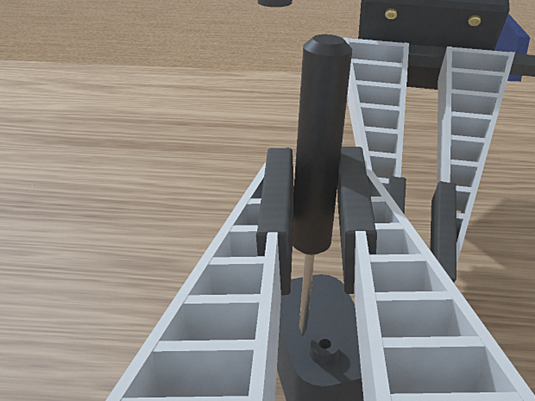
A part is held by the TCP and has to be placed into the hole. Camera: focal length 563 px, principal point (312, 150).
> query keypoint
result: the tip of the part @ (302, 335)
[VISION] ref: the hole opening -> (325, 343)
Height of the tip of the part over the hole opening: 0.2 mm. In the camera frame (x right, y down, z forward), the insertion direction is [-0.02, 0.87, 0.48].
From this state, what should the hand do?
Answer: Swing the part's rear end 3° left, pivoting on its lower end. Shift the part 7 mm right and 3 mm closer to the camera. Then guide it straight in.
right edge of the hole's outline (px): (331, 344)
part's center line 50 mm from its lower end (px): (314, 201)
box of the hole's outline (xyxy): [318, 338, 331, 348]
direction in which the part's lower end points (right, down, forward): [-0.07, 0.87, 0.48]
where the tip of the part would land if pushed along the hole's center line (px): (302, 336)
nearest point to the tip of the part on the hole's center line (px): (325, 343)
